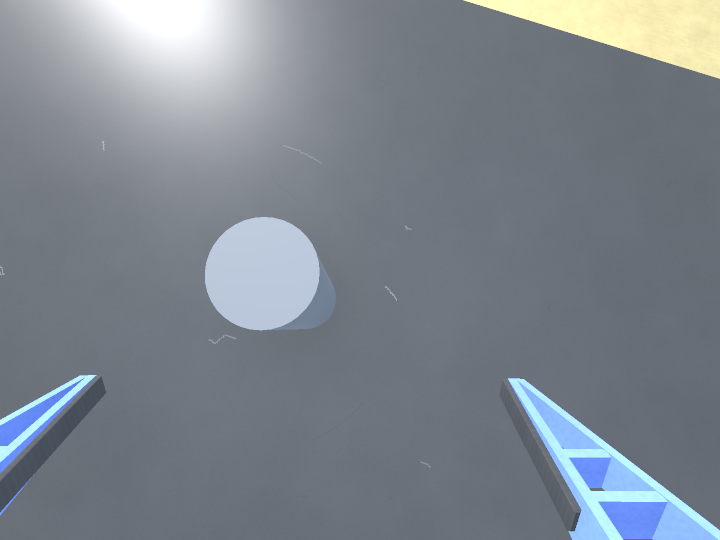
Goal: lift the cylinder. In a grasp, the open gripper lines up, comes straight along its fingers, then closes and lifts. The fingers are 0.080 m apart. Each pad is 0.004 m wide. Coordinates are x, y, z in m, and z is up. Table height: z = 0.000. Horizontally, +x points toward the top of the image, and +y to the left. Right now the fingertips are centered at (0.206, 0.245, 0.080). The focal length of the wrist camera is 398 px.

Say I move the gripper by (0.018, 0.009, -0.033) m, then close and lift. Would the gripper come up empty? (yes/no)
no

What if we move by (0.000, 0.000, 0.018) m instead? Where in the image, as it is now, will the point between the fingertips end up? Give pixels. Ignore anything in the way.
(289, 401)

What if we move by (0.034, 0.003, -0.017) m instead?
(304, 240)
